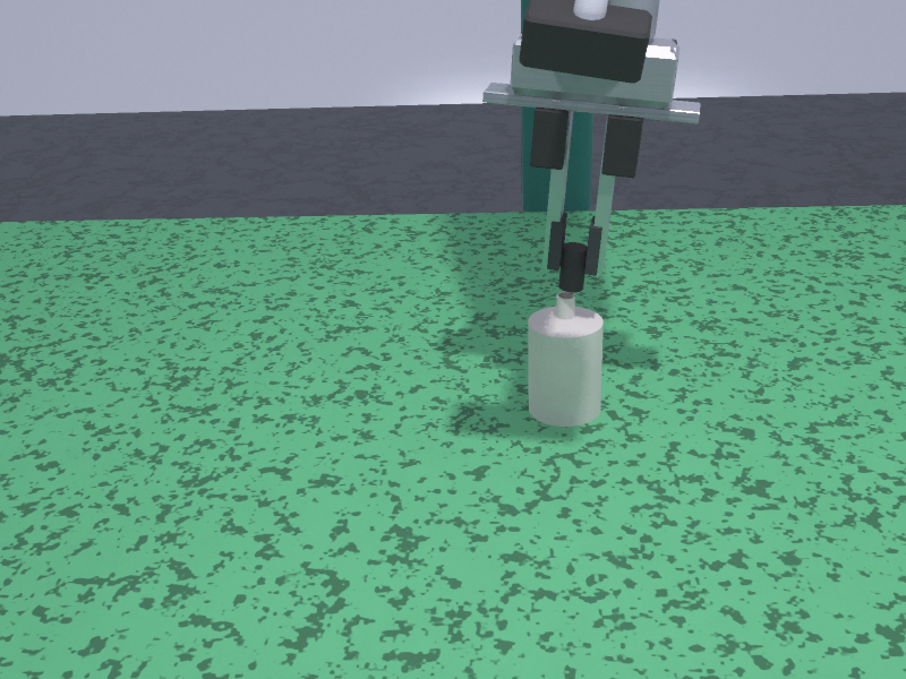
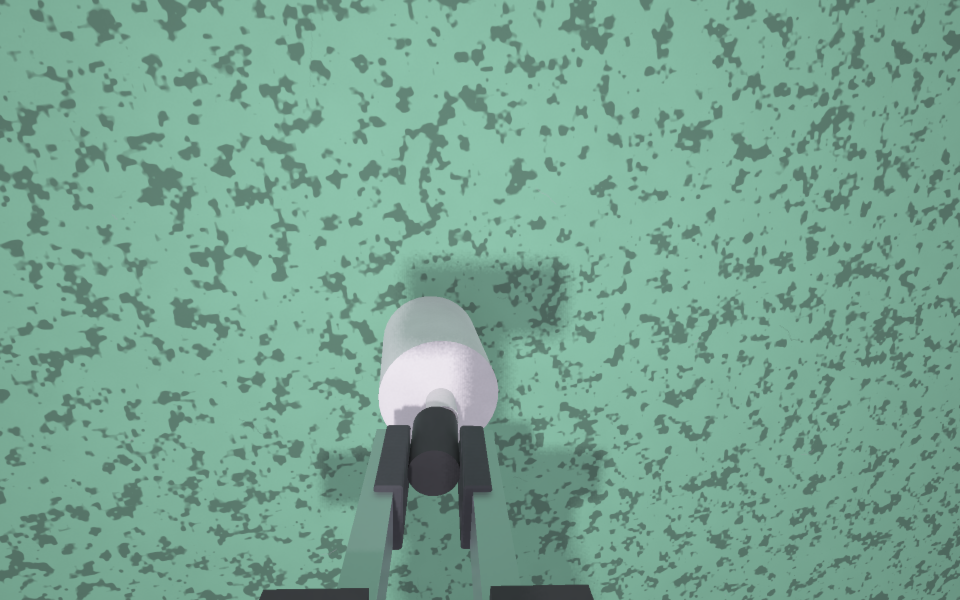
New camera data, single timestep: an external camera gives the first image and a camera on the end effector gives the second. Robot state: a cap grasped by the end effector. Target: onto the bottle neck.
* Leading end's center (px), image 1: (570, 287)
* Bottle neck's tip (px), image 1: (565, 295)
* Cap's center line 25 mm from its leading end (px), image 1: (575, 247)
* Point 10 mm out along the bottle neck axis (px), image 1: (565, 279)
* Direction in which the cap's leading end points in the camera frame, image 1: [-0.04, 0.89, 0.46]
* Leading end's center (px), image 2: (435, 426)
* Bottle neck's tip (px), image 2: (443, 420)
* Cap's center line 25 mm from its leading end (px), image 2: (433, 473)
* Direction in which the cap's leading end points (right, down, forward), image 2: [-0.07, -0.27, 0.96]
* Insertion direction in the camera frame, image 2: [-0.16, -0.28, 0.95]
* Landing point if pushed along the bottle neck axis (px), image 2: (434, 417)
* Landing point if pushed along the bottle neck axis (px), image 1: (570, 296)

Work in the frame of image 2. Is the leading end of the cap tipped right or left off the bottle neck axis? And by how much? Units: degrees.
Right, 5°

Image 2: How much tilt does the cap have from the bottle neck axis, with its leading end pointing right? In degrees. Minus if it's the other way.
5

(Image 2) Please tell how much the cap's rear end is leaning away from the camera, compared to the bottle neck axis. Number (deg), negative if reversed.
-1

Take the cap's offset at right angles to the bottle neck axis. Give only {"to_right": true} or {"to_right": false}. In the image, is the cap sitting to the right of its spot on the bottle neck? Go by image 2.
{"to_right": false}

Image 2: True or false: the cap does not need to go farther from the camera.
False

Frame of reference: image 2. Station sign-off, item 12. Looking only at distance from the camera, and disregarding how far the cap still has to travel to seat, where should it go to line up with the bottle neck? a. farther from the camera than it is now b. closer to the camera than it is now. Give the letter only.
a
